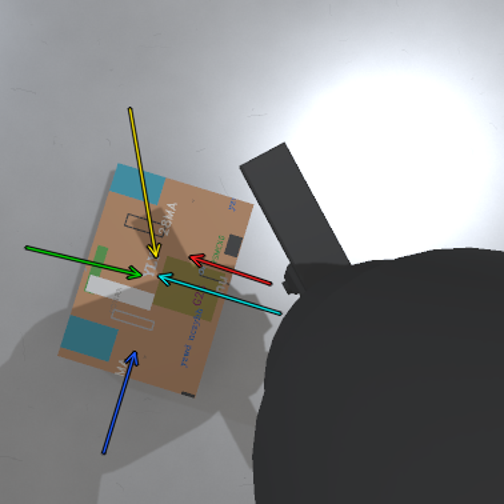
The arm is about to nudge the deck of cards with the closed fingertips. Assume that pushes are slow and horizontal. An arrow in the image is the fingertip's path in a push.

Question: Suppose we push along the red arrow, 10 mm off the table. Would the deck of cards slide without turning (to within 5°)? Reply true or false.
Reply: false
